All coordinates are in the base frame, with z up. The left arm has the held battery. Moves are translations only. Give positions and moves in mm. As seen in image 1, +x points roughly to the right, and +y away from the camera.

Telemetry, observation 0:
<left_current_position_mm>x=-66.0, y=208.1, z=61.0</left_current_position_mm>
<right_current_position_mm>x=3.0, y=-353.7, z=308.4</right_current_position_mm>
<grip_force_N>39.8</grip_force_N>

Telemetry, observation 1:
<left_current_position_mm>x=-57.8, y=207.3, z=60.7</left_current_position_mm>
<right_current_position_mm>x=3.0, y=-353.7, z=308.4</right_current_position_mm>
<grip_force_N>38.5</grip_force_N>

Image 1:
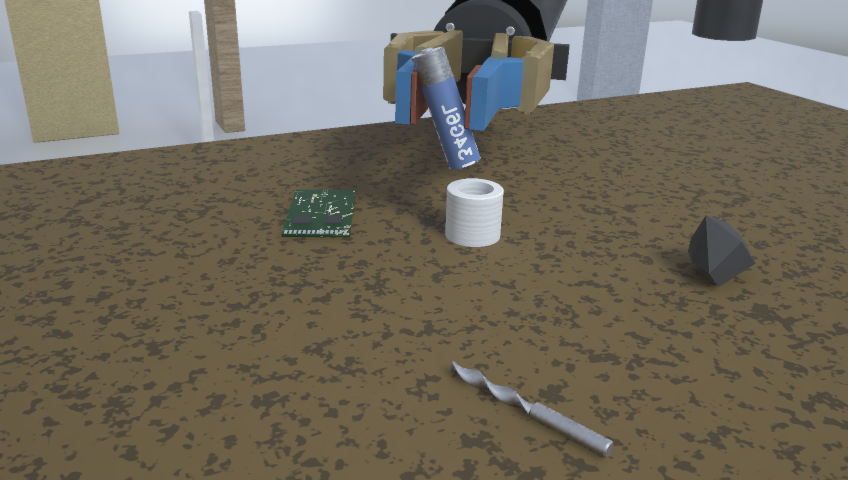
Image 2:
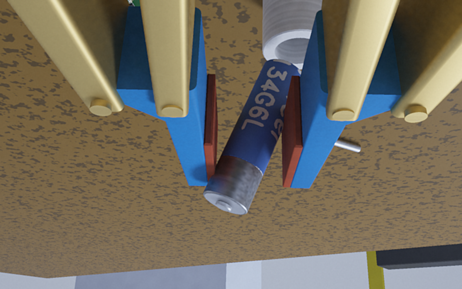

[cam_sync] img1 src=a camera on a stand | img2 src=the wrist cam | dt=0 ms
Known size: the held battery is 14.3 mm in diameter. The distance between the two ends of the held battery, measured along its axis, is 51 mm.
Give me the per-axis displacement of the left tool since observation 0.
x=8.2, y=-0.8, z=-0.3
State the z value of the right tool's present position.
308.4
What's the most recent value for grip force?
38.5 N
